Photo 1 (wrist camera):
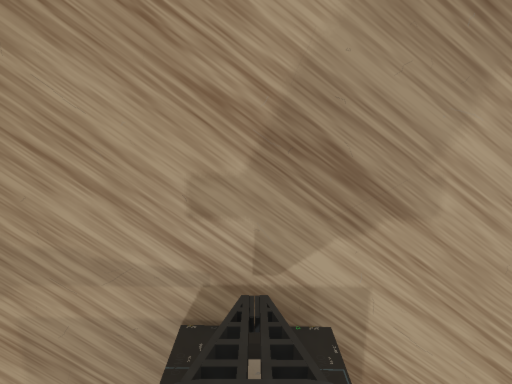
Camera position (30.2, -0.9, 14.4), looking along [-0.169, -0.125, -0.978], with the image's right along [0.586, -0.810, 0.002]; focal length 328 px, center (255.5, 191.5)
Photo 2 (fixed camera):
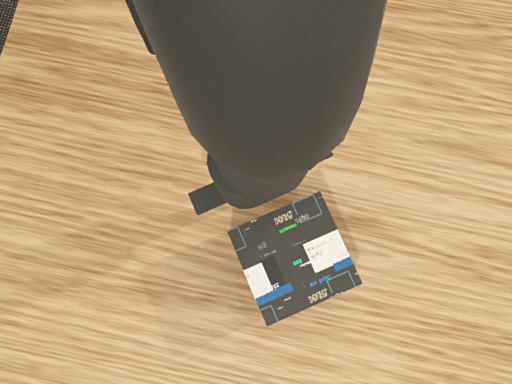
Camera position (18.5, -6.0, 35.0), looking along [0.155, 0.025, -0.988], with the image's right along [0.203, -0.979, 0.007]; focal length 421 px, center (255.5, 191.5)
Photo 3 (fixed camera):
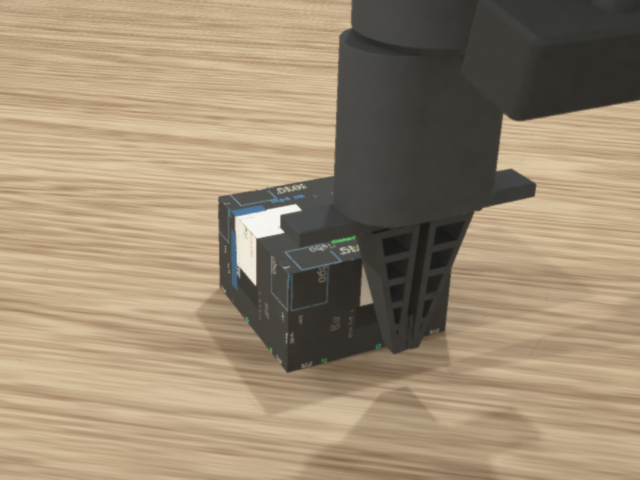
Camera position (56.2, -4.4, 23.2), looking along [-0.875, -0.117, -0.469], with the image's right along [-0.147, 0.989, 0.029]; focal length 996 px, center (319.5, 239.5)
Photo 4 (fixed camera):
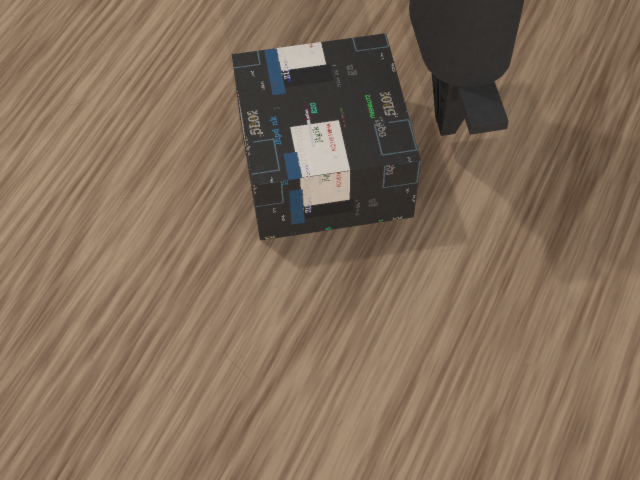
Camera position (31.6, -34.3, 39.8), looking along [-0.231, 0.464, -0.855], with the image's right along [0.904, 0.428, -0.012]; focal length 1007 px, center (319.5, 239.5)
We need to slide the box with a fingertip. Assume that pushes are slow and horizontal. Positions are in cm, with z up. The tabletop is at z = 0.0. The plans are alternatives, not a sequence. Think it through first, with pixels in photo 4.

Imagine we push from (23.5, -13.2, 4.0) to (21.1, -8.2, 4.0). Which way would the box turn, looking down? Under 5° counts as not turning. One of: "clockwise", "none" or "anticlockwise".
Center of mass: (323, 136)
Path: (369, 220) to (366, 117)
Looking along the push, its line passes 1.9 cm right of the center of mass.
Pushing on the right turns it counterclockwise.
Answer: anticlockwise

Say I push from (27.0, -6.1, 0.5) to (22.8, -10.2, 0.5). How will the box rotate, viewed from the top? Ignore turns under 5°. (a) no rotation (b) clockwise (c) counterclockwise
Center of mass: (323, 136)
Path: (495, 172) to (379, 207)
Looking along the push, its line passes 3.4 cm left of the center of mass.
Pushing on the left turns it clockwise.
Answer: b

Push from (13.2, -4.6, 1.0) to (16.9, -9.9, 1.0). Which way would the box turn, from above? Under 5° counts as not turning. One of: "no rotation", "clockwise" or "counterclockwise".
Center of mass: (323, 136)
Path: (251, 51) to (269, 152)
Looking along the push, its line passes 2.5 cm right of the center of mass.
Pushing on the right turns it counterclockwise.
Answer: counterclockwise

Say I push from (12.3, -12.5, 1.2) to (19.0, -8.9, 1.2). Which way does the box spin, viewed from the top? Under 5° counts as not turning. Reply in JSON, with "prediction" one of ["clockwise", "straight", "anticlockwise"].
Center of mass: (323, 136)
Path: (158, 156) to (318, 150)
The line of the push goes through the center of mass.
That leaves almost no lever to turn it.
Answer: {"prediction": "straight"}
